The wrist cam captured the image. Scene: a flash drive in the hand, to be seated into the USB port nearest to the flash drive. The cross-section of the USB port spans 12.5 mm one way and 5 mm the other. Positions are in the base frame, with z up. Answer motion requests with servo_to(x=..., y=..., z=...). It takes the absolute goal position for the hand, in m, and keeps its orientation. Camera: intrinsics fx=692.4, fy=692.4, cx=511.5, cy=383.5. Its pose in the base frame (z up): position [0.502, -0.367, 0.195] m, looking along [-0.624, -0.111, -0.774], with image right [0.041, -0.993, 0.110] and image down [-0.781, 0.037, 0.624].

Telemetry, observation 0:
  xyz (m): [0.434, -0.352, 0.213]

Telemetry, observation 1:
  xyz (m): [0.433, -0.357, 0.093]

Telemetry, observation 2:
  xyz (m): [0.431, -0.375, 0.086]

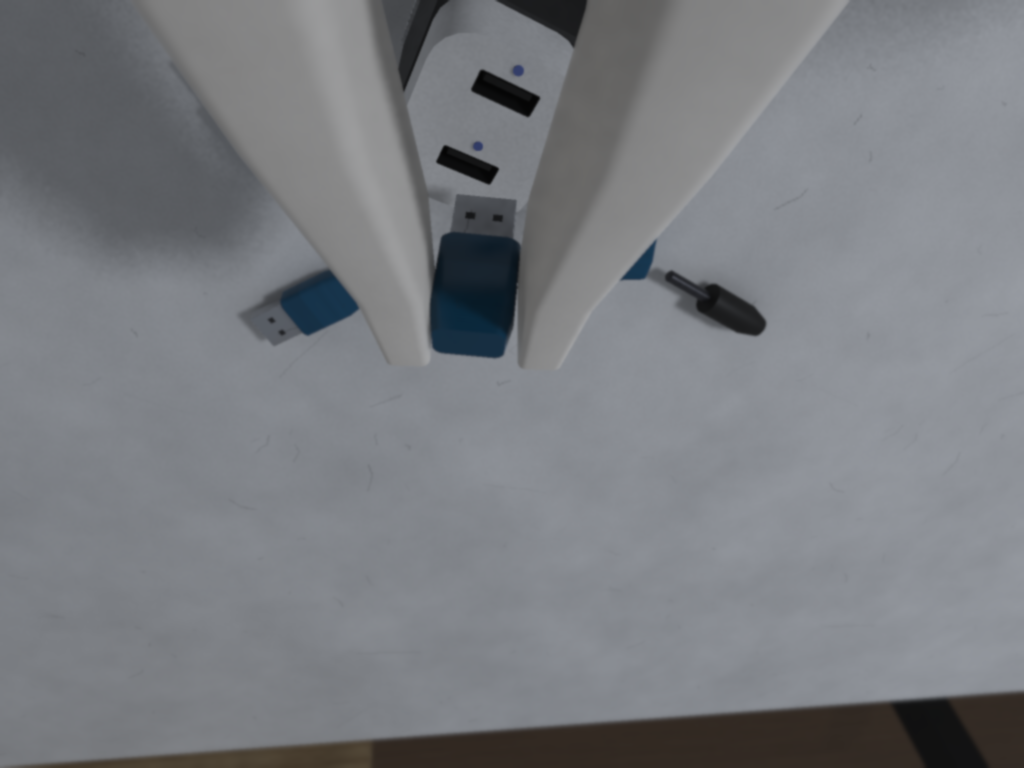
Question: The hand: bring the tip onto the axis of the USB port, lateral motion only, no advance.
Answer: servo_to(x=0.432, y=-0.371, z=0.086)

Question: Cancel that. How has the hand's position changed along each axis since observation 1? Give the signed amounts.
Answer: [-0.002, -0.018, -0.007]

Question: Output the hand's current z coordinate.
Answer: 0.086 m

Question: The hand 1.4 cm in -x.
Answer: servo_to(x=0.417, y=-0.375, z=0.086)
